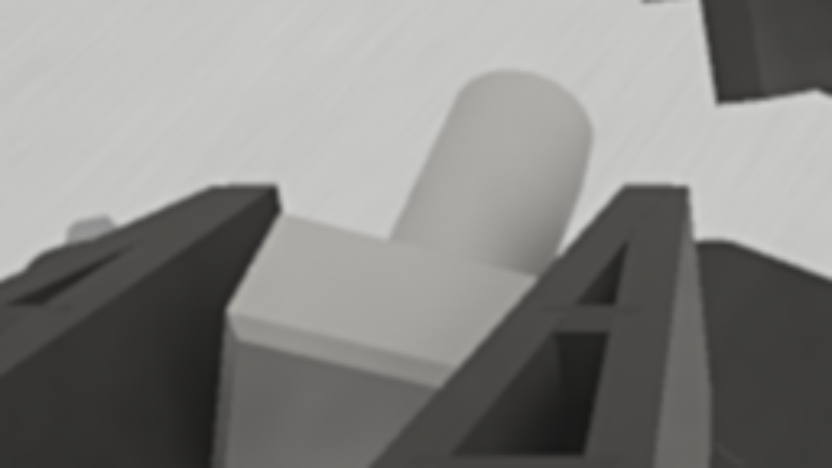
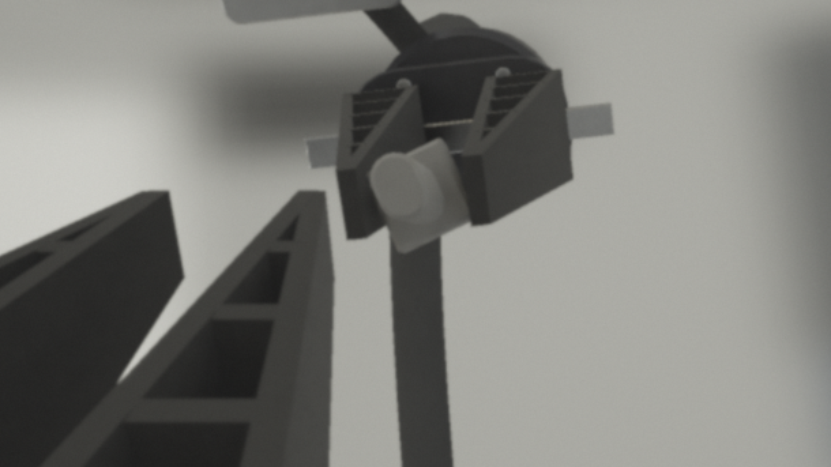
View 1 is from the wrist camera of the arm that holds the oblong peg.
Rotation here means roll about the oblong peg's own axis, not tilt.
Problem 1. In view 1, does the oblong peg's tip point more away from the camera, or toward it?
away

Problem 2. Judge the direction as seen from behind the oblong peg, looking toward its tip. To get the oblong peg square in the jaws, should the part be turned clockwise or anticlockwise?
anticlockwise

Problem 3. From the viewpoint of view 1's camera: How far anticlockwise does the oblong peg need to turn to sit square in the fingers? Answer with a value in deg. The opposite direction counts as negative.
19
